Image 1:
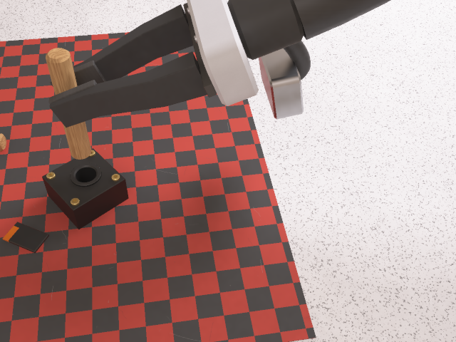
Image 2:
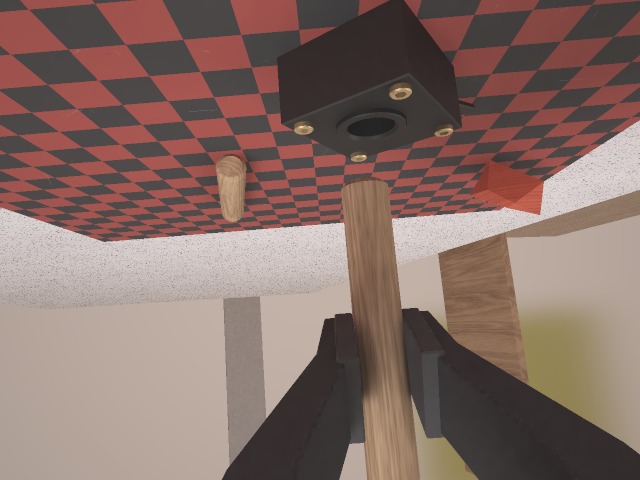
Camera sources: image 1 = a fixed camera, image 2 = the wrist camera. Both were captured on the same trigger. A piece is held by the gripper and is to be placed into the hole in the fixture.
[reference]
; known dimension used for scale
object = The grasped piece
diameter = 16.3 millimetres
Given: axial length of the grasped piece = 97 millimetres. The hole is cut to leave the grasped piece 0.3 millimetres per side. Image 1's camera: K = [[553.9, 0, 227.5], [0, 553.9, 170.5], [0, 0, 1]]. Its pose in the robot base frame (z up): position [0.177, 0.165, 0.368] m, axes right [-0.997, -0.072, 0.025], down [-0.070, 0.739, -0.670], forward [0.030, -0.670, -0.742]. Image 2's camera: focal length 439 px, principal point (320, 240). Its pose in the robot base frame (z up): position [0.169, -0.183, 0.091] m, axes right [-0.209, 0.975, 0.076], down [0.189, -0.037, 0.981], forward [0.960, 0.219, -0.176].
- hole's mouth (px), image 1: (85, 173)
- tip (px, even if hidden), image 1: (81, 153)
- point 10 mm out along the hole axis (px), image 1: (83, 165)
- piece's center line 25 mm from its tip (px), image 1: (76, 131)
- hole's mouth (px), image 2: (371, 129)
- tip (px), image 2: (363, 182)
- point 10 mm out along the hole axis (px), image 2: (374, 156)
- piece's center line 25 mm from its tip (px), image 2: (371, 253)
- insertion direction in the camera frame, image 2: [-0.08, -0.98, 0.18]
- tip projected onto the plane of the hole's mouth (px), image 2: (358, 130)
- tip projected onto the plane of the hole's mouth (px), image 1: (85, 169)
